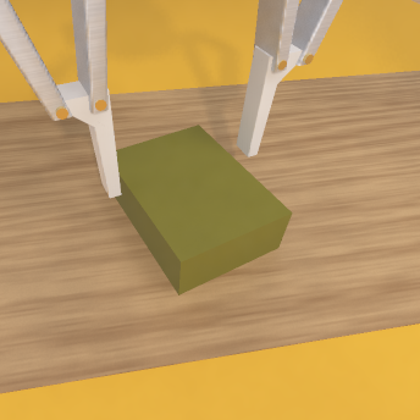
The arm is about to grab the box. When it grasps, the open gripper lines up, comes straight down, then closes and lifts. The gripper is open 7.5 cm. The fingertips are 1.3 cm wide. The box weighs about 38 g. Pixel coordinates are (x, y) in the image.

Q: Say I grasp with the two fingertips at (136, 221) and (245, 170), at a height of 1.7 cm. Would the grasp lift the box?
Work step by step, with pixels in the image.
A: Way in: clear.
The fingers overlap it by 1.1 cm from their tips.
Width at the pads: 6.3 cm
Once gripped, the pads press on it about 5° from head-on.
Weight: about 38 g
Center of mass: (189, 199), 0.0 cm horizontally from the middle of where it's gripped
The pads can hold that.
Answer: Yes.
